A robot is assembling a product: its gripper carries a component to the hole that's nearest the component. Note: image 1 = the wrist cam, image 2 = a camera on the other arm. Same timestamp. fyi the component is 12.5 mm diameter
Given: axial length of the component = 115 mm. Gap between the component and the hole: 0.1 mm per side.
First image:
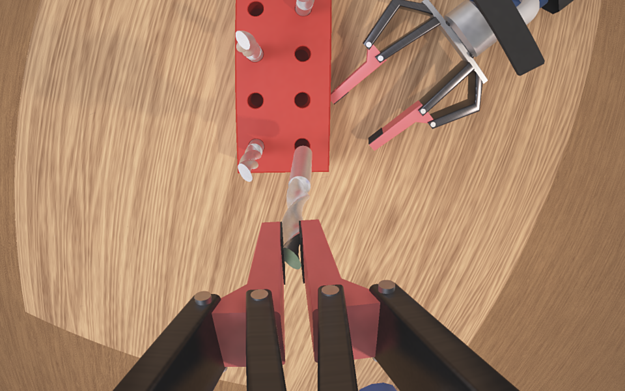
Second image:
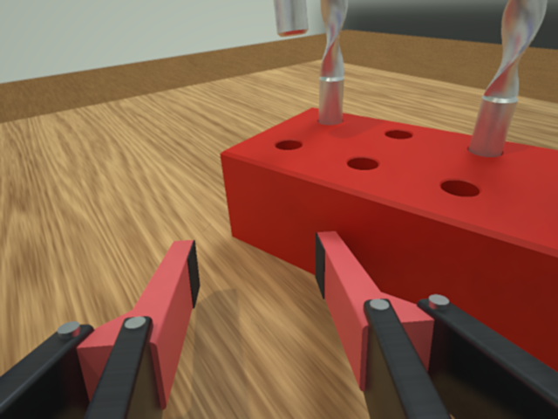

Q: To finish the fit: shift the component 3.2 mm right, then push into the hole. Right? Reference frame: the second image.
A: No. That move goes the wrong way. Swing the component's rear end 4.7° right and 10.5° closer to the camera, pivoting on its leading end. Shift the component 3.2 mm left. Then guide it straight in.

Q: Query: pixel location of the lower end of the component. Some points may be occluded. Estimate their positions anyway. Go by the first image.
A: (303, 153)

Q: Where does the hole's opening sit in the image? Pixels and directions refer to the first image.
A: (302, 146)

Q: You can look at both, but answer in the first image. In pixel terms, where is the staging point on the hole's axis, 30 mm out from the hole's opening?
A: (304, 153)

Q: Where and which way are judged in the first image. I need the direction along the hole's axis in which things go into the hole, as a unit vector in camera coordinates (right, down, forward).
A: [-0.08, -0.31, 0.95]

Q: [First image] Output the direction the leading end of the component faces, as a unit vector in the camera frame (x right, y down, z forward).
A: [0.02, -0.47, 0.88]

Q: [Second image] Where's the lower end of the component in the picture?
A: (293, 35)

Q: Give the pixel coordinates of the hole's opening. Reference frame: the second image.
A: (288, 144)

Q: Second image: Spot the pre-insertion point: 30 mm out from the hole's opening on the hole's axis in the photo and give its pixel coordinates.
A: (286, 77)

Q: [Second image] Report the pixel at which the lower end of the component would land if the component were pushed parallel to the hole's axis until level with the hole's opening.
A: (295, 144)

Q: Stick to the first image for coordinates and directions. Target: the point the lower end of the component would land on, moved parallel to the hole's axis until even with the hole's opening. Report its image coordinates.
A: (300, 142)

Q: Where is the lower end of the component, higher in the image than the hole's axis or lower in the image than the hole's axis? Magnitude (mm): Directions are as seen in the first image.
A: Higher, 2.8 mm

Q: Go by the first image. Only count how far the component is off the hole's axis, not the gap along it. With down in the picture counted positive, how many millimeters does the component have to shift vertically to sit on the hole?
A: 2.8 mm

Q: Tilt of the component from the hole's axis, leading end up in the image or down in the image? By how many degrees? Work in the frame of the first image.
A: Up, 9.9°
